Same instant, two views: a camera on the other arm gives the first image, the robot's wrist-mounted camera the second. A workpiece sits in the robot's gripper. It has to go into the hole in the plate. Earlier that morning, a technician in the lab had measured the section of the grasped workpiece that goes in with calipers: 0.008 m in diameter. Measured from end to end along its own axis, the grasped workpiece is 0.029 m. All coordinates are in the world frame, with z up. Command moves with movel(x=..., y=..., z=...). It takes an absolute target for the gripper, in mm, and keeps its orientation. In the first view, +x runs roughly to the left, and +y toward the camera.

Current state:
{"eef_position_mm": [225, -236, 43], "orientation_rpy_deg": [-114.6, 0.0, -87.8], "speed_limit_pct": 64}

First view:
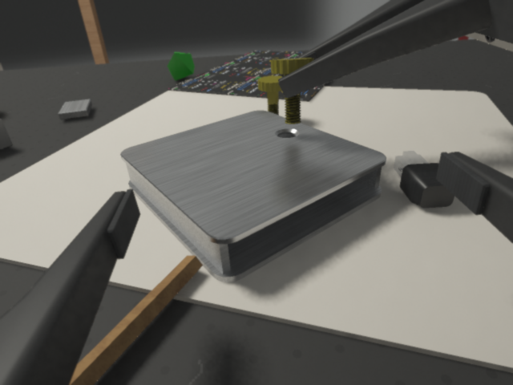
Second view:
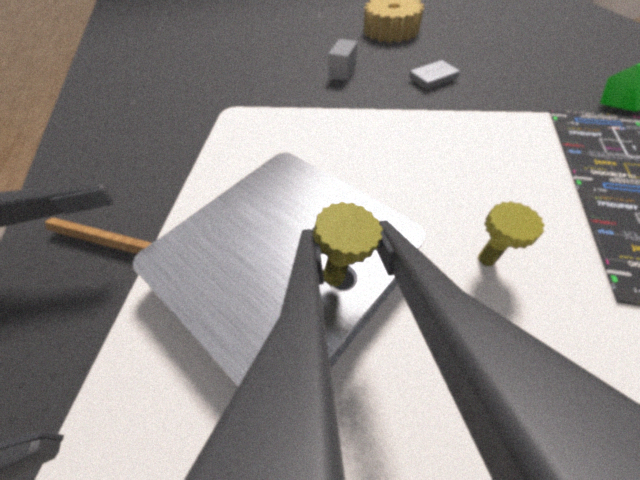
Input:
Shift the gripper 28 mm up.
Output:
movel(x=225, y=-236, z=71)

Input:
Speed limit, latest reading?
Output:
64%
